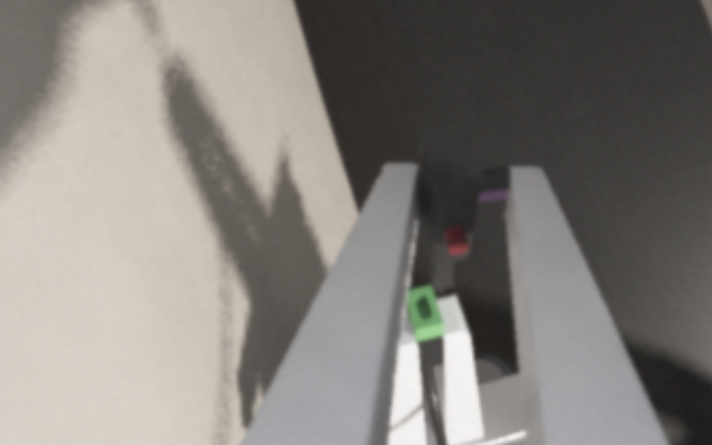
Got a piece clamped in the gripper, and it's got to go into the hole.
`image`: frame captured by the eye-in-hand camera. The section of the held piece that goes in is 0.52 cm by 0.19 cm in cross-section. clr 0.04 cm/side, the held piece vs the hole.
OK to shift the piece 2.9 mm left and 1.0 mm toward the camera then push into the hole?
No. Tilt the piece's back end 3° left and 3° toward the camera, pivoting on its leading end. Roll it 3° counterclockwise, as seen from its back end. Then make that move, and guide it straight in.
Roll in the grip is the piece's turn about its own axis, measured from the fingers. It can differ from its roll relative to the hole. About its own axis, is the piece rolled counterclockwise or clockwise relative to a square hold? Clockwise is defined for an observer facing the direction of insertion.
Counterclockwise
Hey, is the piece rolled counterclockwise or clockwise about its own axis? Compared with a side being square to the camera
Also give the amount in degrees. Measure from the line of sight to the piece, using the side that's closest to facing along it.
18° counterclockwise
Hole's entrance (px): (423, 307)
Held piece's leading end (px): (437, 285)
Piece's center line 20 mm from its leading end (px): (443, 226)
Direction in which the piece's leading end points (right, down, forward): [-0.10, 0.72, 0.69]
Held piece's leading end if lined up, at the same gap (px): (422, 290)
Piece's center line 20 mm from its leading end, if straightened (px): (437, 231)
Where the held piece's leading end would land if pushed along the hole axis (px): (437, 302)
